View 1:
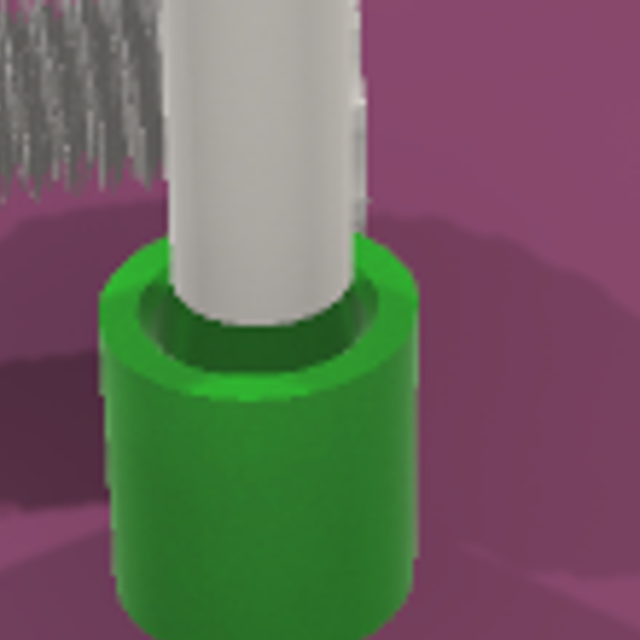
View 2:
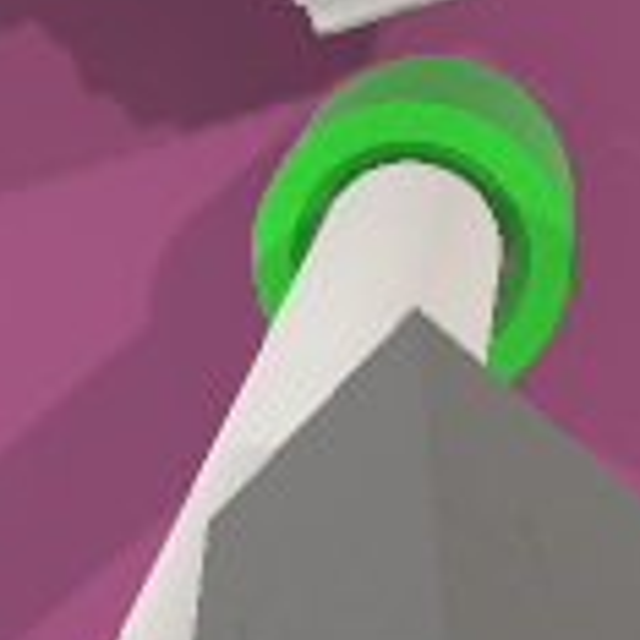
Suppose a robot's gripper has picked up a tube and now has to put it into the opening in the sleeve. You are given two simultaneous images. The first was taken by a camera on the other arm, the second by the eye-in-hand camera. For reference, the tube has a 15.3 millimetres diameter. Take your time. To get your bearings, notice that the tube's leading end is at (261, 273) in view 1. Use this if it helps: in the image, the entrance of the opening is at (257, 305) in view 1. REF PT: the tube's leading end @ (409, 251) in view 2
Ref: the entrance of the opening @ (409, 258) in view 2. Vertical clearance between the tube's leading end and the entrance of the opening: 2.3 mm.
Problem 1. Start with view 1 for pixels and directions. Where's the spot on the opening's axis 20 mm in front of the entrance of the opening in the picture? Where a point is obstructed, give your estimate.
(252, 87)
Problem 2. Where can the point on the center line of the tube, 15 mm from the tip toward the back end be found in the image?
(258, 110)
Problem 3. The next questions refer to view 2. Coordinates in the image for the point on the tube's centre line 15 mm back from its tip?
(396, 293)
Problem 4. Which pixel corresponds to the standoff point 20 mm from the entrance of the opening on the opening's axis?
(392, 316)
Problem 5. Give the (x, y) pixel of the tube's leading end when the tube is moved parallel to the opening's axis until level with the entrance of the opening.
(411, 245)
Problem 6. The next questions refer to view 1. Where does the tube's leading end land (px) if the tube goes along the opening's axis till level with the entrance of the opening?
(262, 298)
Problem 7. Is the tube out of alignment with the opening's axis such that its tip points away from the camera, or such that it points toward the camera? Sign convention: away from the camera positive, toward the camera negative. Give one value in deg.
0
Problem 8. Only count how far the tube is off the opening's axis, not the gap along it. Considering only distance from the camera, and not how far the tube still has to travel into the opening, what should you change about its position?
Move it closer to the camera
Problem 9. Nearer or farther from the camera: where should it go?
nearer
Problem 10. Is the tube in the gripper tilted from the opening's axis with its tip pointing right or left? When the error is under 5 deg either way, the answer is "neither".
neither
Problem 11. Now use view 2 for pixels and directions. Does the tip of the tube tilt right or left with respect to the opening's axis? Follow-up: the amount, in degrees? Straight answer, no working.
0 deg
